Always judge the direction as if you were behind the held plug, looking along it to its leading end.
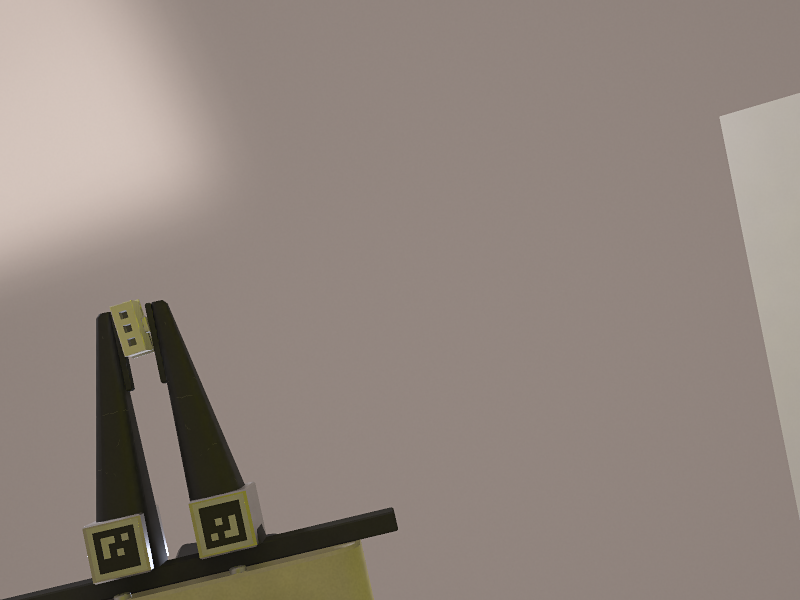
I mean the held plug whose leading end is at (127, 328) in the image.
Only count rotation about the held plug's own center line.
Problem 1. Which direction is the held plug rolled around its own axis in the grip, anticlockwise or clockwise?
Clockwise
